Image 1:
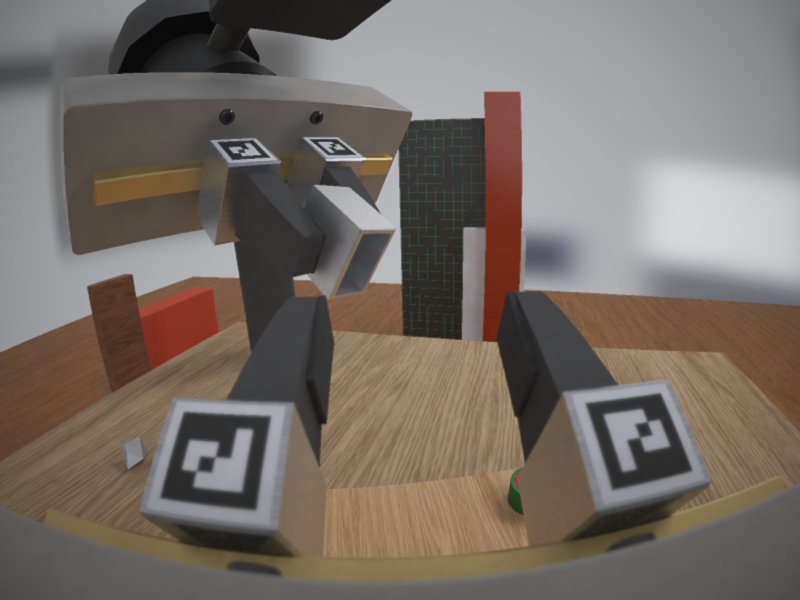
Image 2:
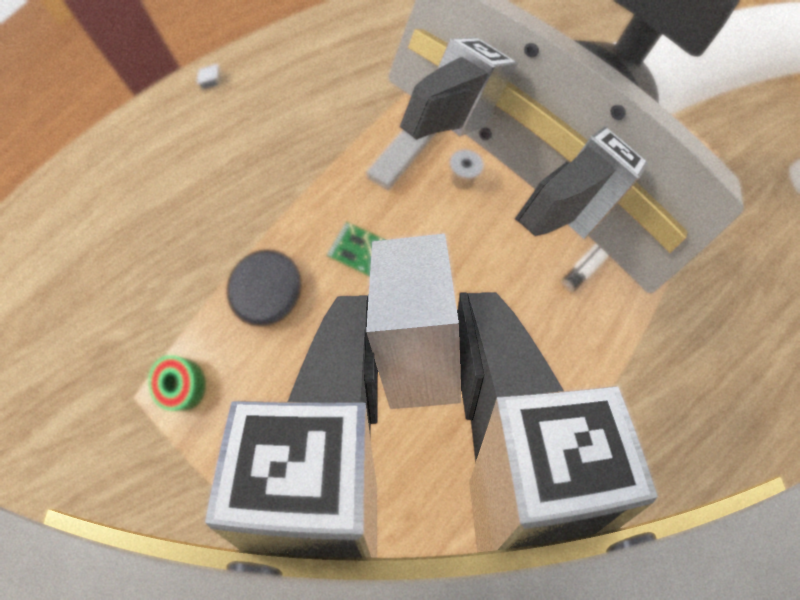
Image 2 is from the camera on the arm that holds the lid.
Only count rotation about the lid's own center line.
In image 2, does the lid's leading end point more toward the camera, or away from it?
away

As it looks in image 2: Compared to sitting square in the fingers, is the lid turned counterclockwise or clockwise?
counterclockwise

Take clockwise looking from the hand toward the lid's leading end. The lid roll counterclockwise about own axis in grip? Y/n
yes
